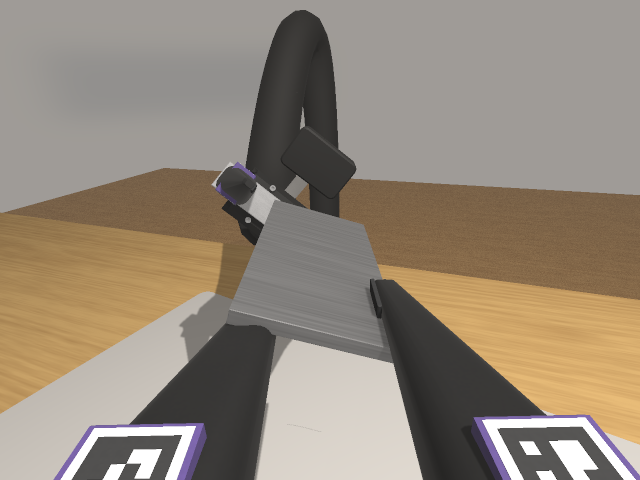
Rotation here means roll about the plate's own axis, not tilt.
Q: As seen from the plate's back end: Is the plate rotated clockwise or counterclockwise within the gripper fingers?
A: clockwise
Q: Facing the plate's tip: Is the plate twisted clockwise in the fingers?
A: no
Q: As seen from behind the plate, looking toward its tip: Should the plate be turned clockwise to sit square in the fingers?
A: no
